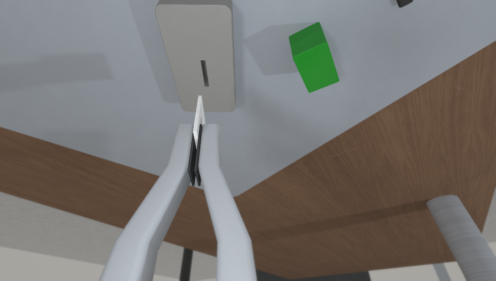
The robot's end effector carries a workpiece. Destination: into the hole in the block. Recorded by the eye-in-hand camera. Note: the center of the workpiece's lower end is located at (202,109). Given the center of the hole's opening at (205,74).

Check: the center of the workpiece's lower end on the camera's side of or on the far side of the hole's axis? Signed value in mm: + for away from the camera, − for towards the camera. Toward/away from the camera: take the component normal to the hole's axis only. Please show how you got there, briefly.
Leading end at (202,109), hole at (205,74)
Gap along the axis ≈ 45.2 mm
Pushed straight in, it lands at (208,69)
Its miss has a component of 5.6 px towards the camera
Scale that way ≈ 1.02 px/mm
Offset = 5.6 / 1.02 = 5.5 mm
Final answer: -5.5
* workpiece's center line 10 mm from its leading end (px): (200,119)
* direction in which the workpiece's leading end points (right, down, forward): [-0.04, -0.75, 0.66]
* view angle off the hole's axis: 38°
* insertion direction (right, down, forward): [-0.01, -0.79, 0.61]
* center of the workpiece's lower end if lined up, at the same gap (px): (198,114)
